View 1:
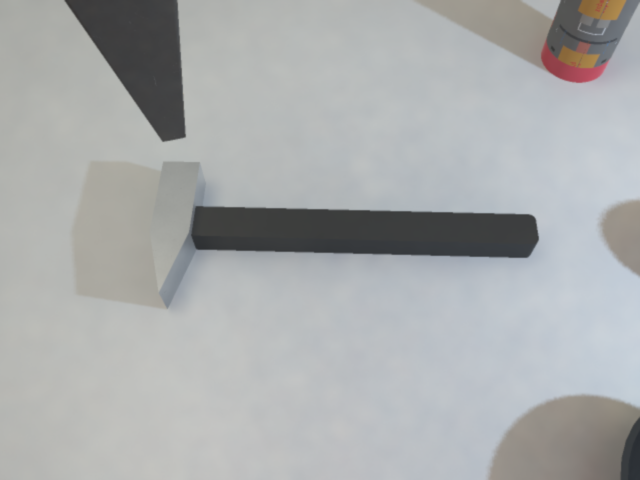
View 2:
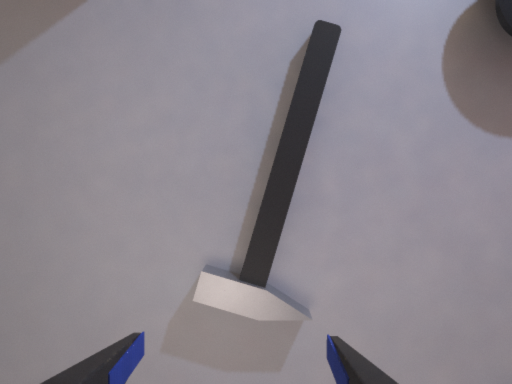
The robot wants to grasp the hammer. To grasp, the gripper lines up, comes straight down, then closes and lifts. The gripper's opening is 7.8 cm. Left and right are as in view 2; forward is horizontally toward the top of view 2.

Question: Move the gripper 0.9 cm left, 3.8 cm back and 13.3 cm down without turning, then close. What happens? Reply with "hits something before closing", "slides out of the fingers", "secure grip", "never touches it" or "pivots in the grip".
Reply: hits something before closing

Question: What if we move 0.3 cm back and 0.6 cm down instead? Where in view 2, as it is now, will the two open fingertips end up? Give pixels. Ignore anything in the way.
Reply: (149, 342) and (323, 345)

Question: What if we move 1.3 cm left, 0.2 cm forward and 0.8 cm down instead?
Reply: (121, 330) and (294, 333)

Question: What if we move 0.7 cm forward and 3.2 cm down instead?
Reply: (165, 302) and (314, 304)

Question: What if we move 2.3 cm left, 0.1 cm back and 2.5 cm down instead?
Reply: (116, 322) and (271, 325)

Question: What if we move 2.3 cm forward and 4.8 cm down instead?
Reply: (172, 263) and (310, 265)

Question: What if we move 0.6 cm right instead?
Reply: (159, 343) and (341, 346)

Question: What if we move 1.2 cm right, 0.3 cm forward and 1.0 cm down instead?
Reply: (178, 327) and (348, 330)
